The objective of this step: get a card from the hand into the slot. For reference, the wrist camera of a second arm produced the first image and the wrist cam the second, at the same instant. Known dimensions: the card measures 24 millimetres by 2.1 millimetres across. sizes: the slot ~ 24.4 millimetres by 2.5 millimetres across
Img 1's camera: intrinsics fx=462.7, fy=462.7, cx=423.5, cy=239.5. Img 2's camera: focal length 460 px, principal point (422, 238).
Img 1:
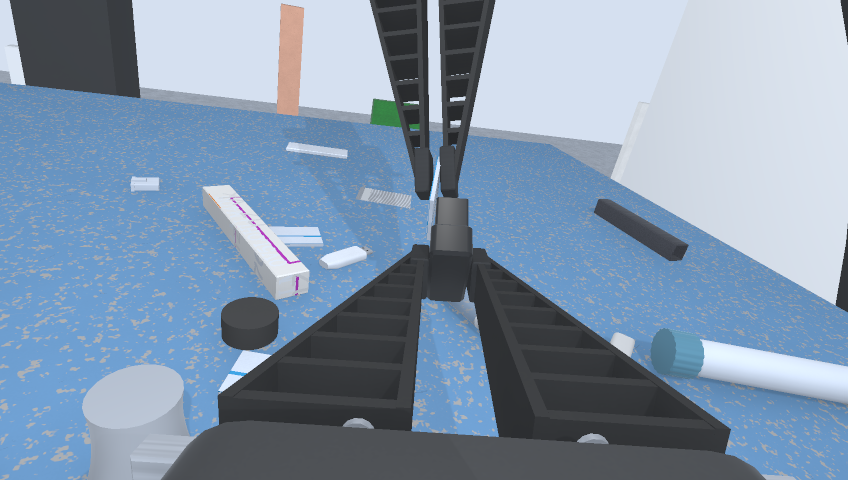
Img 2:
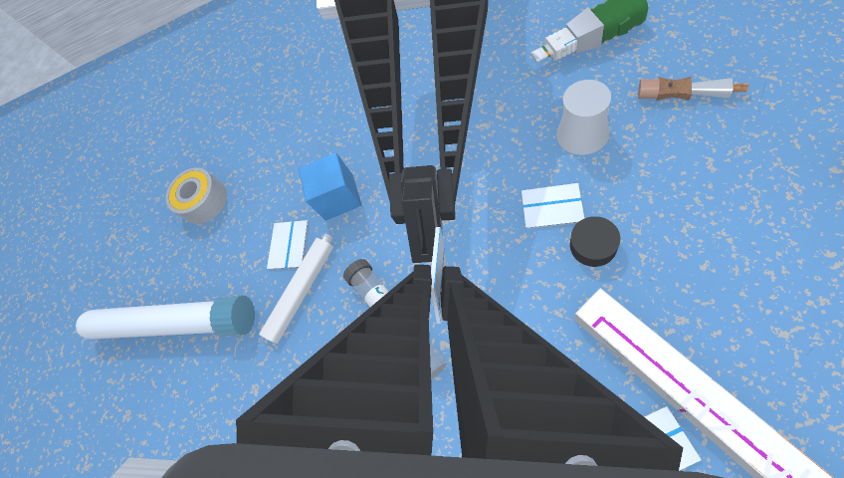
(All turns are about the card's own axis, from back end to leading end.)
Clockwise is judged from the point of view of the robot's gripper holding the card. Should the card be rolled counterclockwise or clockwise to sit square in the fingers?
clockwise
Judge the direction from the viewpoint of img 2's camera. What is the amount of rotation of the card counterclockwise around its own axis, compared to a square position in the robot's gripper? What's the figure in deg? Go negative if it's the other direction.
+11
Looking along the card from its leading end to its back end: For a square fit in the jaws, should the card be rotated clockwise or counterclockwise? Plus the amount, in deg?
counterclockwise, 11°
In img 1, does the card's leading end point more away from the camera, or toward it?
toward
